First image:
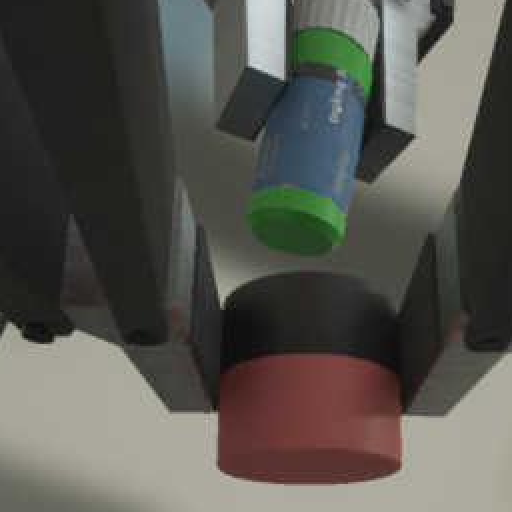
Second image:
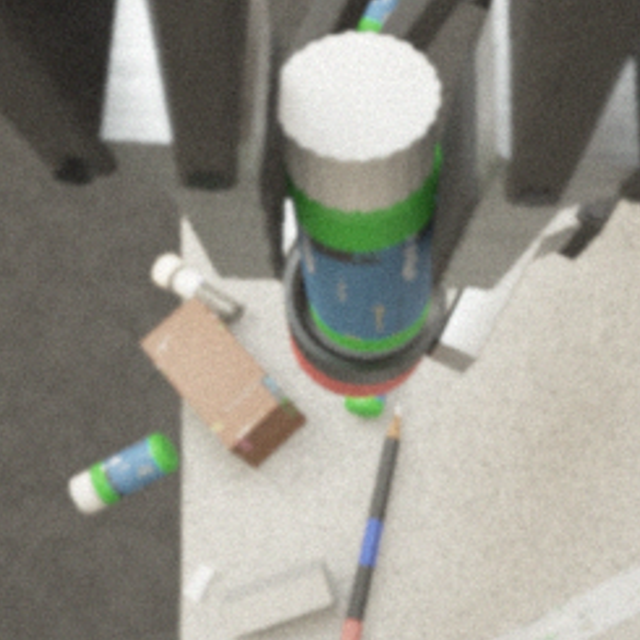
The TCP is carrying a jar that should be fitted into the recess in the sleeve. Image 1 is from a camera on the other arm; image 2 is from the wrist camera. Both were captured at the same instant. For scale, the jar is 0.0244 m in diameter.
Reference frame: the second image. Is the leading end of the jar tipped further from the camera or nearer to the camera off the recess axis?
nearer

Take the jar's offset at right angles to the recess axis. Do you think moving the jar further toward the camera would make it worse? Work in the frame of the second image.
Yes

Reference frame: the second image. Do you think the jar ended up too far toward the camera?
Yes

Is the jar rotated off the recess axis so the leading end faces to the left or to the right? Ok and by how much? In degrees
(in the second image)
7 degrees right

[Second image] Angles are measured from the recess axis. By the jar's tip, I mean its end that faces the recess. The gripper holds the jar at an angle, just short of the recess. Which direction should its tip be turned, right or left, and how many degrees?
Left, 7 degrees
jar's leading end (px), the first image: [292, 239]
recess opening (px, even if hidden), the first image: [310, 314]
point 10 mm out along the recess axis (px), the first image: [310, 274]
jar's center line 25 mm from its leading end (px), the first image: [310, 146]
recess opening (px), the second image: [366, 290]
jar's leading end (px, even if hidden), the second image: [370, 302]
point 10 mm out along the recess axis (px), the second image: [368, 277]
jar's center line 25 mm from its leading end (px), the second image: [366, 234]
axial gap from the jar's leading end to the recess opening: 24.5 mm
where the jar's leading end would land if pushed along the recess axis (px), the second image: [364, 331]
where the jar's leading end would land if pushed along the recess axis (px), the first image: [291, 330]

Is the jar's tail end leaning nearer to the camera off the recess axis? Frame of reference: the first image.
yes

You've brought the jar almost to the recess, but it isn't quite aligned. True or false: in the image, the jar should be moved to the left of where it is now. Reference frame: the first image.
False

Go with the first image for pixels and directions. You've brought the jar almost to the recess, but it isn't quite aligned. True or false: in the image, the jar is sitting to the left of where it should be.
True
